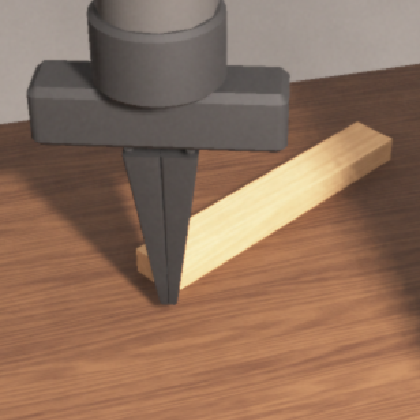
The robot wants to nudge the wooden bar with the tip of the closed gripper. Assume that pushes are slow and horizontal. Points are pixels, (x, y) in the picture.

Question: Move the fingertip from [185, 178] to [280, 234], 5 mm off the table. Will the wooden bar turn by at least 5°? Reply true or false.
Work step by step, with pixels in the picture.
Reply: In the picture, it goes mostly right.
The center of mass is at [272, 200]. Projected to the push's height, it's at [272, 205].
The push's line passes below the center of mass.
Pushing right, below the center of mass, turns it counterclockwise.
Answer: true
